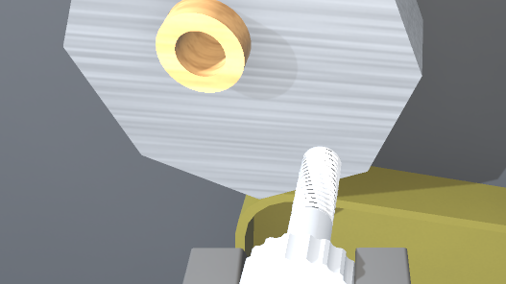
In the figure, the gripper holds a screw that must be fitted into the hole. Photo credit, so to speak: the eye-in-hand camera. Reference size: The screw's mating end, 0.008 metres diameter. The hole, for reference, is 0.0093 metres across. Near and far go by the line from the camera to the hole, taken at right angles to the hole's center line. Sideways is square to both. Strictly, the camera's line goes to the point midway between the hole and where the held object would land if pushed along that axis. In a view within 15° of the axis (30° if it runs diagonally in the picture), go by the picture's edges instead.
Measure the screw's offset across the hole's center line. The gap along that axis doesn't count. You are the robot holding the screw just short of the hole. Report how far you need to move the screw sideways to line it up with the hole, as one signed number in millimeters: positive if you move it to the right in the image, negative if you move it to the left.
-27.6 mm

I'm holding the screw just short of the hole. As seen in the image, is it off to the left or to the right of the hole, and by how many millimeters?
To the right, 27.6 mm

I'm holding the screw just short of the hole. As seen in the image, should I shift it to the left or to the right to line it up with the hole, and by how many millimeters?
To the left, 27.6 mm

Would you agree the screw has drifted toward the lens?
No
